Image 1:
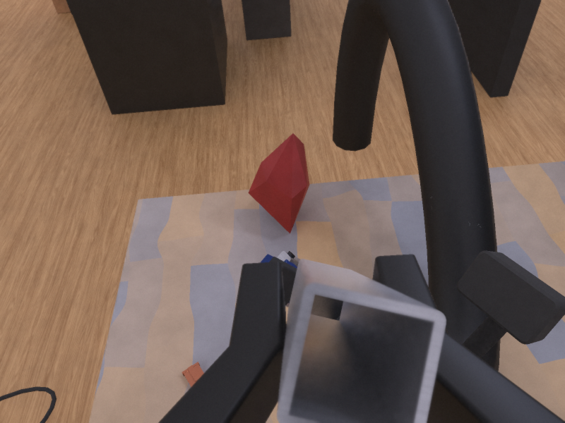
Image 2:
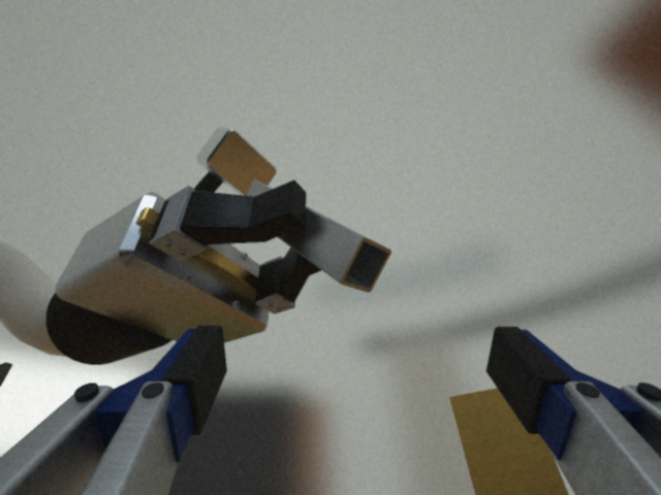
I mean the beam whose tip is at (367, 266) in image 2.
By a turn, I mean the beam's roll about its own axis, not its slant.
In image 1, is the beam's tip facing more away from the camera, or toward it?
away

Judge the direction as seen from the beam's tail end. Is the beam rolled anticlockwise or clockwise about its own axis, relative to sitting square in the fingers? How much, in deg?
clockwise, 16°

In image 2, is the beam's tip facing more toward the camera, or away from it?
toward

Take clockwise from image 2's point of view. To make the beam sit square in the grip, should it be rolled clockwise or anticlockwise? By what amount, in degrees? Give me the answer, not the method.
clockwise, 16°
